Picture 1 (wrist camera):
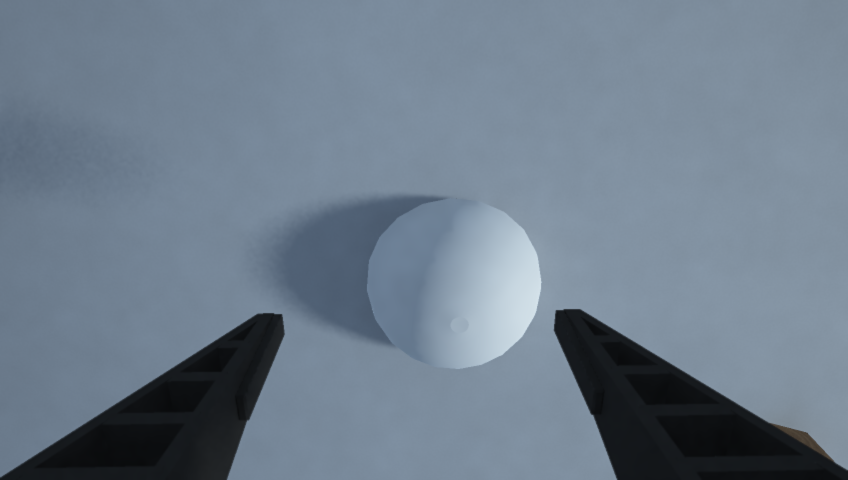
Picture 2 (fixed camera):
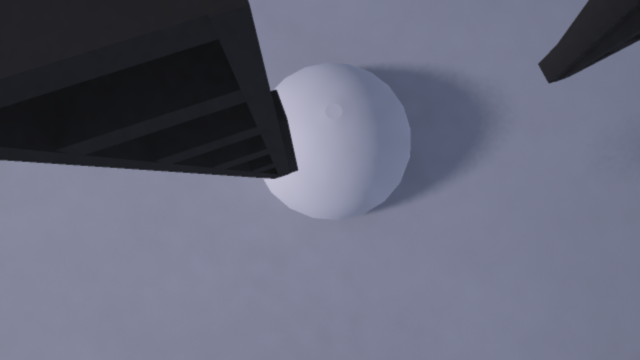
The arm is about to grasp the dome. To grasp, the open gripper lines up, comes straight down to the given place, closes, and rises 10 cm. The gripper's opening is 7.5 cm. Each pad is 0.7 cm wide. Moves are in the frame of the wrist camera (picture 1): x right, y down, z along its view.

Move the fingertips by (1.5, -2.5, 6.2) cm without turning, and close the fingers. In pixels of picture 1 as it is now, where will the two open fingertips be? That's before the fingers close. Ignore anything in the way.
(363, 235) and (556, 232)

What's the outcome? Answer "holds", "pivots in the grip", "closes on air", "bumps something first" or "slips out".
slips out

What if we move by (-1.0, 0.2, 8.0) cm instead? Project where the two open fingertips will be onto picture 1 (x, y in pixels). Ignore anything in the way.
(308, 300) and (485, 297)

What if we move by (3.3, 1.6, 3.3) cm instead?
(406, 355) and (628, 352)

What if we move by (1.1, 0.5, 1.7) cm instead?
(333, 331) and (577, 328)

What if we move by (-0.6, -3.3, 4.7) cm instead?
(300, 213) and (506, 210)

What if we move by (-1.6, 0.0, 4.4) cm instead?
(271, 304) and (480, 301)

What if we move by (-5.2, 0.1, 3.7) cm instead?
(159, 308) and (377, 305)

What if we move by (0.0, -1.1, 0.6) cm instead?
(289, 281) and (549, 278)

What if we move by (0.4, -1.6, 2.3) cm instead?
(315, 263) and (549, 260)
